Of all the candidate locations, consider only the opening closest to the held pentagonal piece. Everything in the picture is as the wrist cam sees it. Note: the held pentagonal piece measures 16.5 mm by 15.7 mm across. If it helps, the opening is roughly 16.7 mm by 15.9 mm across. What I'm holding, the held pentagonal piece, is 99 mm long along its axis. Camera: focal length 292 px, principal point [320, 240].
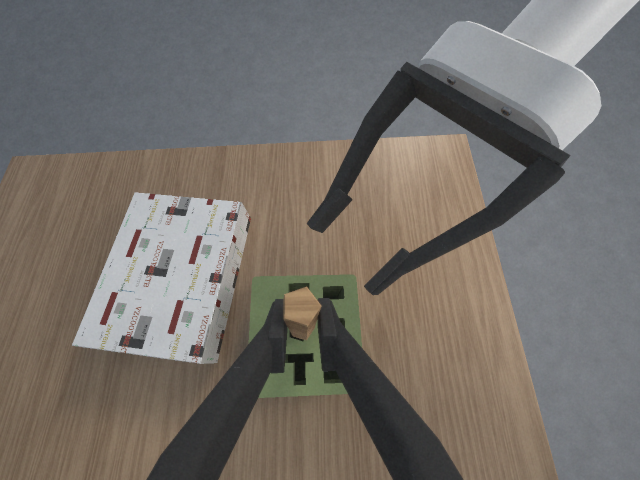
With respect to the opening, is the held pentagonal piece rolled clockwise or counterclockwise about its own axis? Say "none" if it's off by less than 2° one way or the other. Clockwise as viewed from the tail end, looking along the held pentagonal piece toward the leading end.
none
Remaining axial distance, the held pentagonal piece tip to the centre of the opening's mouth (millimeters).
Can't tell exactly from nearly end-on: roughly 0 to 6 mm. A look from the side would help.
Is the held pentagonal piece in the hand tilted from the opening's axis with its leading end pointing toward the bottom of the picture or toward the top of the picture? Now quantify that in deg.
0°
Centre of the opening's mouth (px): [299, 329]
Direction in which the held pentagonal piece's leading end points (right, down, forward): [-0.05, 0.38, 0.93]
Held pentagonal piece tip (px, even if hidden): [302, 328]
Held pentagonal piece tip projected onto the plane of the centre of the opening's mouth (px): [302, 328]
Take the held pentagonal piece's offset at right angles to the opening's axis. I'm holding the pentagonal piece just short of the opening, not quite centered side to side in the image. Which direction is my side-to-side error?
Rightward.
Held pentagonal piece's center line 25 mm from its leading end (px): [302, 325]
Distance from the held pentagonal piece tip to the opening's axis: 2.5 mm
